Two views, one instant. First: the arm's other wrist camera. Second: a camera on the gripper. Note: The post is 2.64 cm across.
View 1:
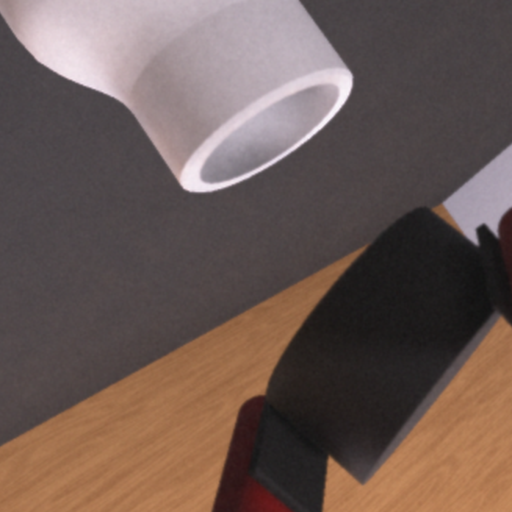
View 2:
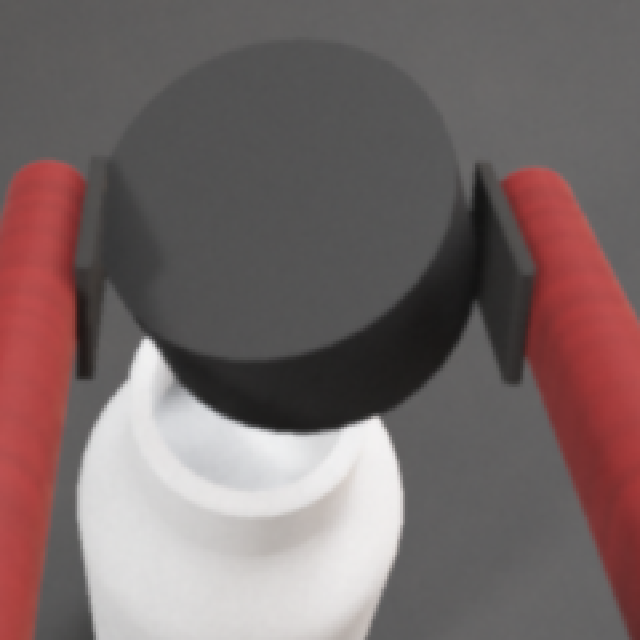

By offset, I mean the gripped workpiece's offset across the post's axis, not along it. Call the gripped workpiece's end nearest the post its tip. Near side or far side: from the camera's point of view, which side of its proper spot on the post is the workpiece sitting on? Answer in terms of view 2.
Far side
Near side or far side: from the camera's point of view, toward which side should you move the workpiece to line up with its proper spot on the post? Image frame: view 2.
Near side
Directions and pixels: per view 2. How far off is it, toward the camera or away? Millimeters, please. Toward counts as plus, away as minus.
-1.8 mm
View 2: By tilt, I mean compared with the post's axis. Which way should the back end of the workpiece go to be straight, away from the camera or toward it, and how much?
Away from the camera, 3 degrees.
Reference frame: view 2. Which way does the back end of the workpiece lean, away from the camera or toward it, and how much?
Toward the camera, 3 degrees.
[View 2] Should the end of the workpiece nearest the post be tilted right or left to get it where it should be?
left
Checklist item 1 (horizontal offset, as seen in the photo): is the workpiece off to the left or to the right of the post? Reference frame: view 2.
Right
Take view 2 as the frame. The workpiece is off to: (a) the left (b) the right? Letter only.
b
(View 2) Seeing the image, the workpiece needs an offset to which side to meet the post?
The left
